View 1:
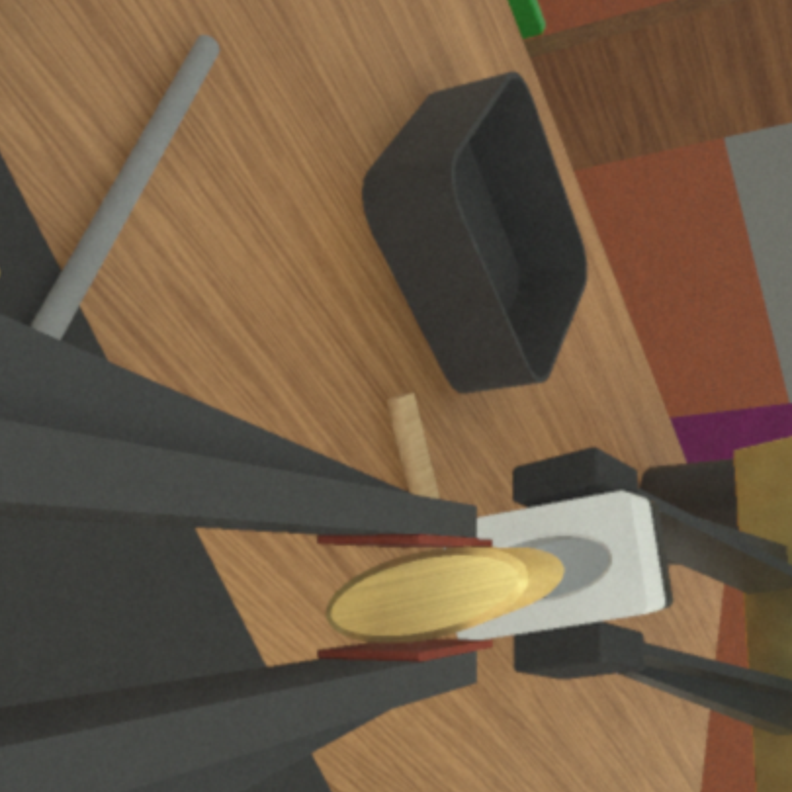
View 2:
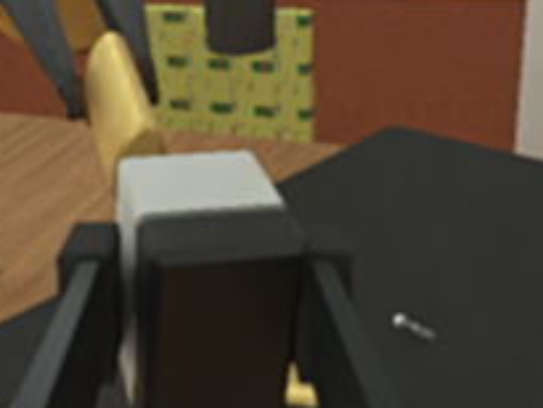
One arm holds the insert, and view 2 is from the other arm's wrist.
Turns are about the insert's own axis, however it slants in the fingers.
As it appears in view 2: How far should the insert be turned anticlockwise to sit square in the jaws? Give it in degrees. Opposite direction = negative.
+12

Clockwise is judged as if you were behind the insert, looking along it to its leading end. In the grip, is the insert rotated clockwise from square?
no

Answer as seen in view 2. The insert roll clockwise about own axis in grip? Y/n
yes
